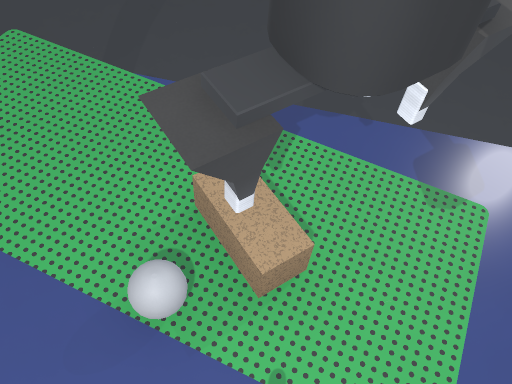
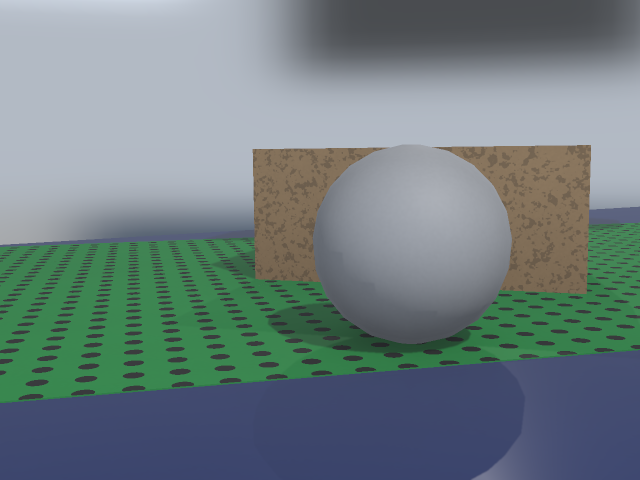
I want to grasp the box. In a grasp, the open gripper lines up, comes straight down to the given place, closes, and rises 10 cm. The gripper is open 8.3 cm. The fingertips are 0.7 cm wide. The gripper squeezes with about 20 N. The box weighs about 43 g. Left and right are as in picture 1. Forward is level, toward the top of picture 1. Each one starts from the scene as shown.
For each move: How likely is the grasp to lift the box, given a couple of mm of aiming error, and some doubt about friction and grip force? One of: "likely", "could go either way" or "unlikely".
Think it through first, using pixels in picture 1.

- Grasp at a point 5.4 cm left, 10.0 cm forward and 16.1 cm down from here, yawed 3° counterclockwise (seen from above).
Open fingertips: [173, 210] and [258, 165]
Their height above the table: 1.5 cm
Way in: clear.
The fingers overlap it by 2.5 cm from their tips.
Width at the pads: 4.3 cm
Once gripped, the pads press on it head-on.
Weight: about 43 g
Center of mass: [249, 222], 4.7 cm horizontally from the middle of where it's gripped
The pads can hold that.
Answer: likely

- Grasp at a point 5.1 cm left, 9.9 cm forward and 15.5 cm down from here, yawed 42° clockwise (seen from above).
Open fingertips: [171, 175] and [272, 191]
Their height above the table: 2.1 cm
Way in: clear.
The fingers overlap it by 1.9 cm from their tips.
They meet a corner or a slope.
That's too steep for friction to hold.
Answer: unlikely

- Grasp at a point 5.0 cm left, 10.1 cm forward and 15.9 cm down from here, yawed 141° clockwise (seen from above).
Open fingertips: [203, 224] and [238, 148]
Their height above the table: 1.7 cm
Way in: clear.
The fingers overlap it by 2.3 cm from their tips.
They meet a corner or a slope.
That's too steep for friction to hold.
Answer: unlikely

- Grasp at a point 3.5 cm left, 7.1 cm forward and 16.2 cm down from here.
Open fingertips: [194, 241] and [283, 195]
Their height above the table: 1.4 cm
Way in: clear.
The fingers overlap it by 2.6 cm from their tips.
Width at the pads: 4.3 cm
Once gripped, the pads press on it head-on.
Weight: about 43 g
Center of mass: [249, 222], 1.1 cm horizontally from the middle of where it's gripped
The pads can hold that.
Answer: likely

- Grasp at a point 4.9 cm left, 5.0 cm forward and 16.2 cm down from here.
Open fingertips: [171, 266] and [265, 216]
Their height above the table: 1.4 cm
Way in: a finger hits the box at [266, 194].
Answer: unlikely

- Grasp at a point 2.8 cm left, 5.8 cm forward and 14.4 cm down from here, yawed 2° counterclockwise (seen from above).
Open fingertips: [201, 246] and [293, 194]
Their height above the table: 3.2 cm
Way in: clear.
The fingers overlap it by 0.8 cm from their tips.
Width at the pads: 4.3 cm
Once gripped, the pads press on it head-on.
Weight: about 43 g
Center of mass: [249, 222], 0.4 cm horizontally from the middle of where it's gripped
The pads can hold that.
Answer: likely

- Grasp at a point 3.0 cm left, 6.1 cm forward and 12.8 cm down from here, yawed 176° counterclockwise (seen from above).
Open fingertips: [196, 227] and [297, 183]
Their height above the table: 4.8 cm
Way in: clear.
Between the pads: nothing. They close 0.8 cm short of it.
Answer: unlikely

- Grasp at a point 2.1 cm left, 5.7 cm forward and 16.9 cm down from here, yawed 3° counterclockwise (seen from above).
Open fingertips: [213, 264] and [298, 212]
Their height above the table: 0.7 cm
Way in: clear.
The fingers overlap it by 3.3 cm from their tips.
Width at the pads: 4.3 cm
Once gripped, the pads press on it head-on.
Weight: about 43 g
Center of mass: [249, 222], 0.8 cm horizontally from the middle of where it's gripped
The pads can hold that.
Answer: likely
